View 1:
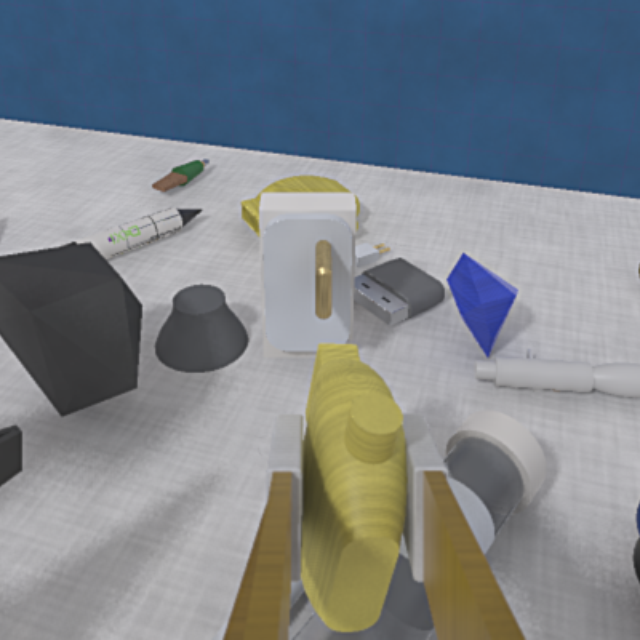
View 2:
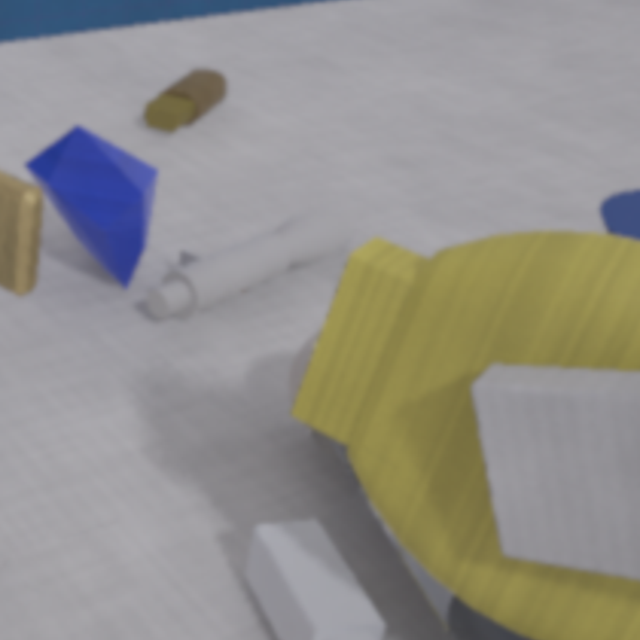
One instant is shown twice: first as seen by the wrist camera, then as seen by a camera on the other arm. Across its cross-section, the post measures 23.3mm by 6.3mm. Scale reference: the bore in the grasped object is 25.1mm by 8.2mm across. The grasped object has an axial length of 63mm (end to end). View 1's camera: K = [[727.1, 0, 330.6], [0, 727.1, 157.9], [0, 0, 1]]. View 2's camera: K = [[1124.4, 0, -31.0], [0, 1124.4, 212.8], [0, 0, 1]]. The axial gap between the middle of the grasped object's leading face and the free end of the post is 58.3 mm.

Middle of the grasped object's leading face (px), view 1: [330, 379]
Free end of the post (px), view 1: [323, 296]
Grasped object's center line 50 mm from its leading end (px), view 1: [353, 533]
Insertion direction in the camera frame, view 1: [-0.02, -0.39, 0.92]
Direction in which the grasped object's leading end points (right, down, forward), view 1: [-0.11, -0.47, 0.88]
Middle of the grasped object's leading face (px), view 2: [332, 326]
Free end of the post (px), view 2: [35, 245]
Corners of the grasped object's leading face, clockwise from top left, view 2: [349, 252], [376, 234], [316, 391], [287, 416]
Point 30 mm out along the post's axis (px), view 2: [166, 309]
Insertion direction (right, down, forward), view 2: [-0.71, -0.35, 0.61]
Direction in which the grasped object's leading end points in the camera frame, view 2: [-0.77, -0.39, 0.51]
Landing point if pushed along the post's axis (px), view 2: [43, 197]
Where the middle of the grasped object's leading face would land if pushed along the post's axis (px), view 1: [327, 274]
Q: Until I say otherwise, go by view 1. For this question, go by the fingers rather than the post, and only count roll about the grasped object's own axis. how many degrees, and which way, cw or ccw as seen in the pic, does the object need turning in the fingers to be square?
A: 8° ccw
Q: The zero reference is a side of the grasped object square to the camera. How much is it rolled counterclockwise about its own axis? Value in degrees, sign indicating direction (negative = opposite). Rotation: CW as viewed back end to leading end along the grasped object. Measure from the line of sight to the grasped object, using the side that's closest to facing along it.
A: -15
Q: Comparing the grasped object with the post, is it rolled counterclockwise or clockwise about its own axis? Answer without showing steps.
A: Clockwise
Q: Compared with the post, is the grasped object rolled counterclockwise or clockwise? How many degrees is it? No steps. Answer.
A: Clockwise, 8 deg
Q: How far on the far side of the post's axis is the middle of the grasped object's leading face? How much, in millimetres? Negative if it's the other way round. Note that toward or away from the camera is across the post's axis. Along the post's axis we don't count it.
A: -9.6
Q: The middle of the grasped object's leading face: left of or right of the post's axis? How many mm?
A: Right, 1.6 mm
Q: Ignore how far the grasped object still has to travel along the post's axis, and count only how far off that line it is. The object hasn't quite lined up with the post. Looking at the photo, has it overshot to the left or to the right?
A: It has overshot to the right.
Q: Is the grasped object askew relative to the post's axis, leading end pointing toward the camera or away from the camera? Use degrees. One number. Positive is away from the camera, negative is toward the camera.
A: -5
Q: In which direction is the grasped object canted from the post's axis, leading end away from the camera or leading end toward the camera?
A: Toward
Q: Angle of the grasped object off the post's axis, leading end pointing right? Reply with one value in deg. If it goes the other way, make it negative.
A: -5
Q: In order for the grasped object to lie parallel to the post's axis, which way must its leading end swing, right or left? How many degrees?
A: Right, 5 deg
